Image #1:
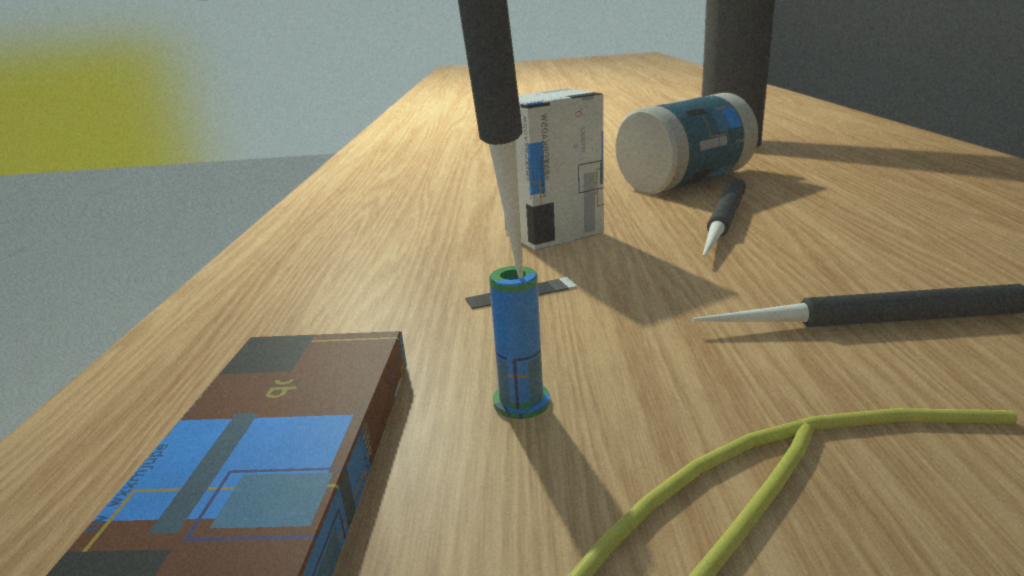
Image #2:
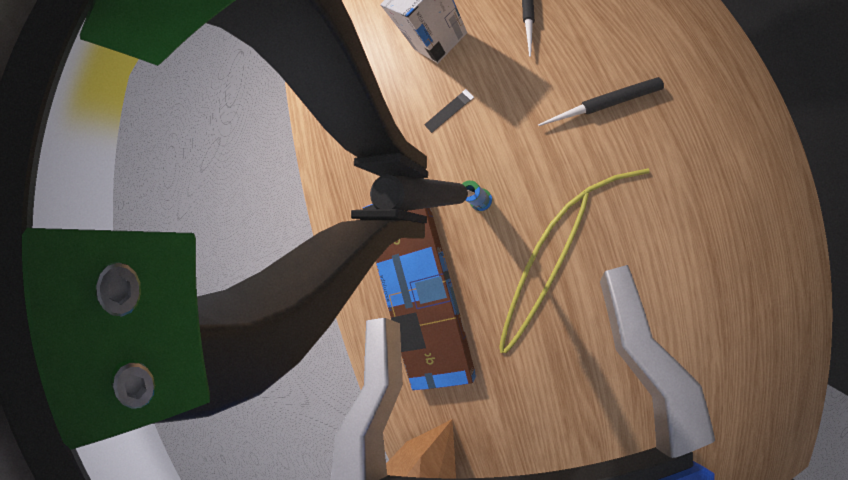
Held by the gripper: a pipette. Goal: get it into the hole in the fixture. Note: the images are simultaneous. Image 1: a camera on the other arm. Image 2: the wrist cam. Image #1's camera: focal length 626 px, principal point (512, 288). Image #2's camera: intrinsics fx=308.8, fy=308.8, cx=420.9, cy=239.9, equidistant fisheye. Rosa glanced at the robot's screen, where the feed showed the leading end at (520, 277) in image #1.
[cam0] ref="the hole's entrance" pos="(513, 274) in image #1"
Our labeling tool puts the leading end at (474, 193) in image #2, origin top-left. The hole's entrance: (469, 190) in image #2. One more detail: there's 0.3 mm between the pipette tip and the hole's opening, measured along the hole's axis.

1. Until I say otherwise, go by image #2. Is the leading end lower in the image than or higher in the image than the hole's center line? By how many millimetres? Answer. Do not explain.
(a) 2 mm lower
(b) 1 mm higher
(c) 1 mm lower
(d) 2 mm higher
a
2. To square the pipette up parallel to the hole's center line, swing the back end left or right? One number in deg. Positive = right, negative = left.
1
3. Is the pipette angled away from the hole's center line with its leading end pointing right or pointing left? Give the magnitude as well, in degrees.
1° right
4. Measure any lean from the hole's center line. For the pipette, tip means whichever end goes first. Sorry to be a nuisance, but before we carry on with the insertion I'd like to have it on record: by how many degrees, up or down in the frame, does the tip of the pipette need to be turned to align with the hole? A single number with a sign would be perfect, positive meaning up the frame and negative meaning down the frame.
-9°
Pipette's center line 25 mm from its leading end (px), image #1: (509, 196)
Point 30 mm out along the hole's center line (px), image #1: (506, 171)
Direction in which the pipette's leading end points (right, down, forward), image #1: [0.12, 0.84, 0.53]
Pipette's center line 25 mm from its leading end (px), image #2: (465, 193)
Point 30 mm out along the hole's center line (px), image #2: (458, 181)
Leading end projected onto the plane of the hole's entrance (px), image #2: (474, 193)
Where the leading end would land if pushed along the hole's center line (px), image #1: (520, 278)
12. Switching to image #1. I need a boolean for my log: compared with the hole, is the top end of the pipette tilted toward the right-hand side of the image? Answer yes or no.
no
